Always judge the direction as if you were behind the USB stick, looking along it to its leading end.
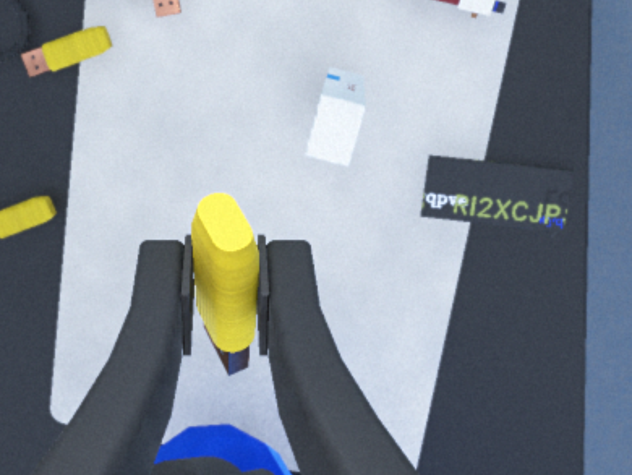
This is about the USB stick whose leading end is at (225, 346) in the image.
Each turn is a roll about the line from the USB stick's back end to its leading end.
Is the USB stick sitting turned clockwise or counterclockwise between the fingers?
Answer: Counterclockwise
